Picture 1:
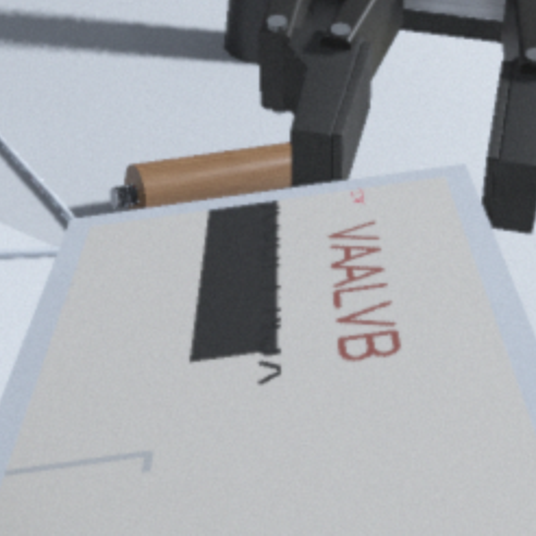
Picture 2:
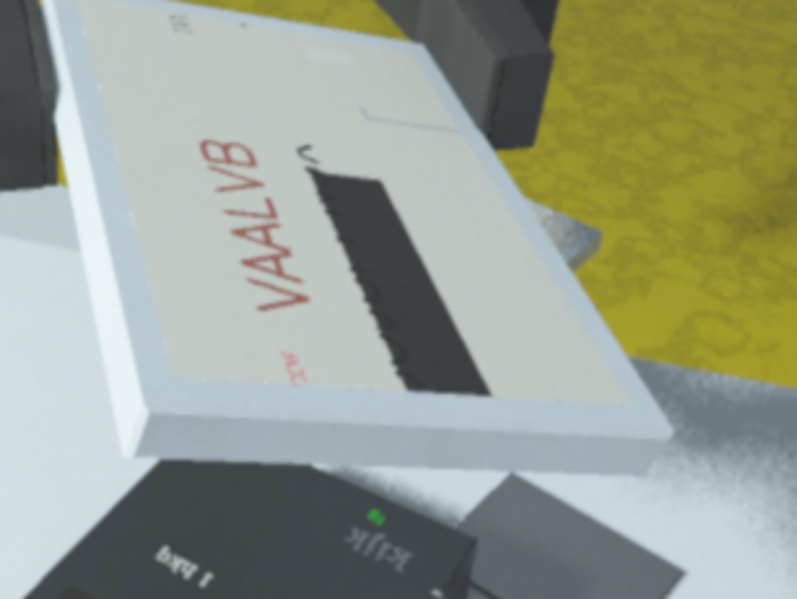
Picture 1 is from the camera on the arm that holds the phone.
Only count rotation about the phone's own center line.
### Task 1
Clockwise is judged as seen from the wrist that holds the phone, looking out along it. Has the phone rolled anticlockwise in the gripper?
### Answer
Yes
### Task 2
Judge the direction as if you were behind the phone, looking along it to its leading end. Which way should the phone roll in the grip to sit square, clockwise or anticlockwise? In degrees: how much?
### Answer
Clockwise, 14°
